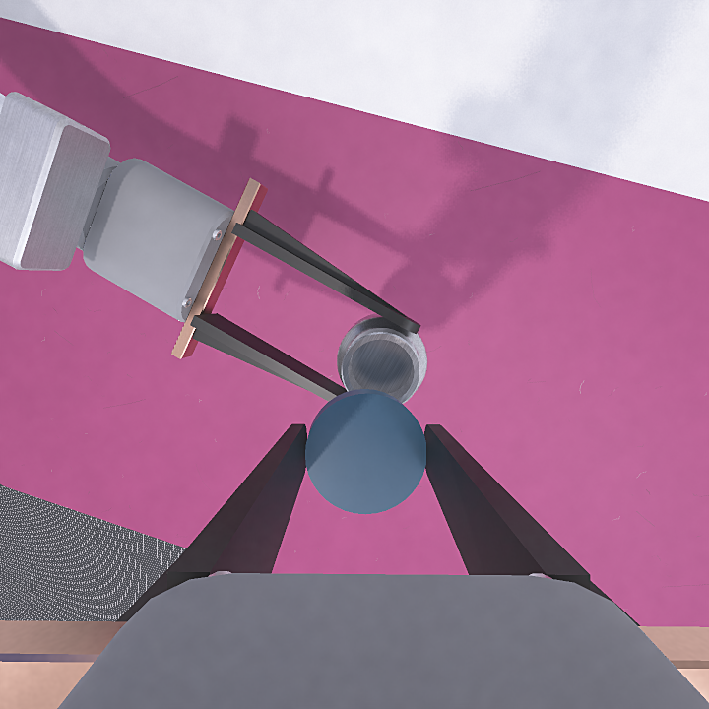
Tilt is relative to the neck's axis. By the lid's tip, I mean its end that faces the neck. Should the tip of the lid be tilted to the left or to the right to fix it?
The tip should be tilted to the right.
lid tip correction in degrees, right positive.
6
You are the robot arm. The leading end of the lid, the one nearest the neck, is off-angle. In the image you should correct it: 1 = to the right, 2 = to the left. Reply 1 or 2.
1
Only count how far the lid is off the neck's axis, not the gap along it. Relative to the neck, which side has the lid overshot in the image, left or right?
Left
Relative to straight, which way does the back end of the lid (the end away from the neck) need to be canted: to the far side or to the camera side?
Far side
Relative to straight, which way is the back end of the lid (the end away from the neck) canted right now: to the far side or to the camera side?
Camera side
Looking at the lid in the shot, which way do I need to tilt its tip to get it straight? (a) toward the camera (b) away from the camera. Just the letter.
a
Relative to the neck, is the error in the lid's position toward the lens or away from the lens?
Away from the lens
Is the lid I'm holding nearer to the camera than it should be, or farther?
It's farther than it should be.
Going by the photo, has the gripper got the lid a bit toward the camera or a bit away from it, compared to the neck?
A bit away from the camera, 19 mm.
